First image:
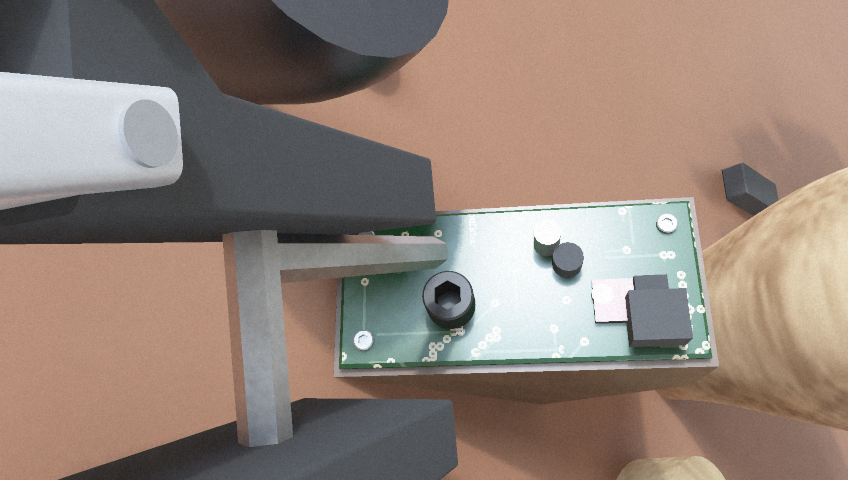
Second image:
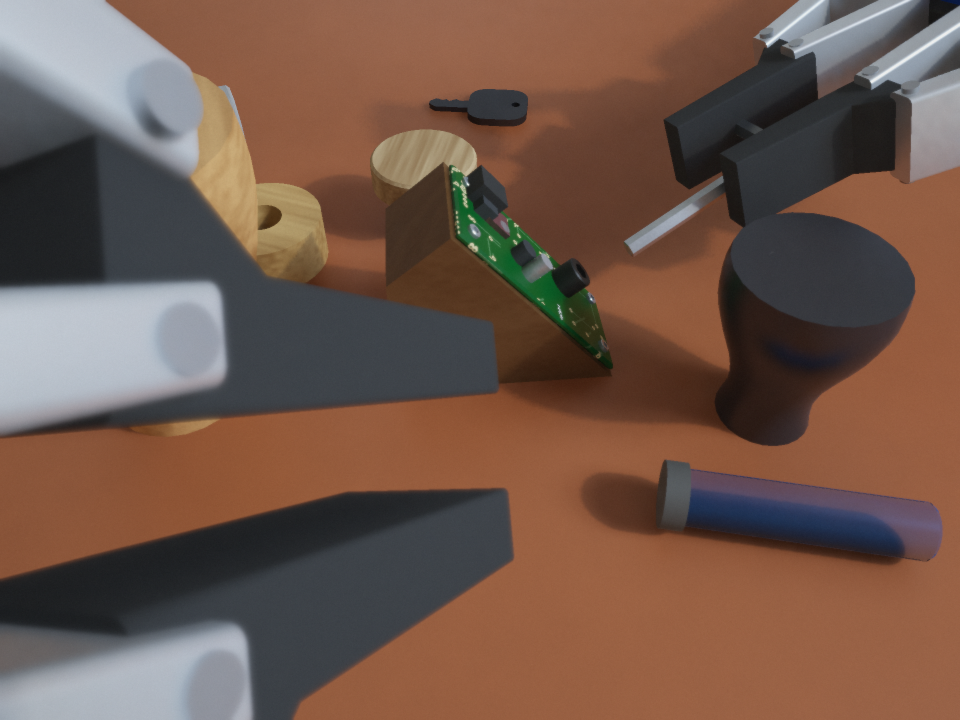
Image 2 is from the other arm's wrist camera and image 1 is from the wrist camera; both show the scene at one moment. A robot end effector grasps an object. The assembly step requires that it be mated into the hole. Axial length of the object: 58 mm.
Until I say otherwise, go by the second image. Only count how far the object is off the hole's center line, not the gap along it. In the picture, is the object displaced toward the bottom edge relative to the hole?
Yes
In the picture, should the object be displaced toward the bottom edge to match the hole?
No
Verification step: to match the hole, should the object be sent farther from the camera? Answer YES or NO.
YES
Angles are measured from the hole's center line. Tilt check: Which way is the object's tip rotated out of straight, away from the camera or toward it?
The tip is rotated 24° toward the camera.
